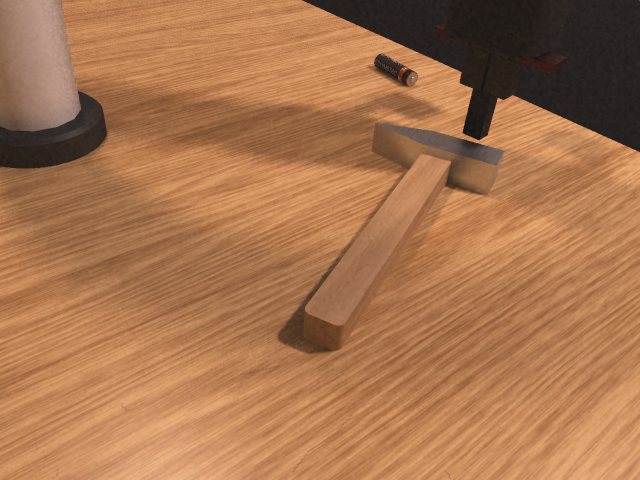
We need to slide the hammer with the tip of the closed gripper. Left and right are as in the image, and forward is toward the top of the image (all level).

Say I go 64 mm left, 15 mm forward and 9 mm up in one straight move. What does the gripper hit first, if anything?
Nothing
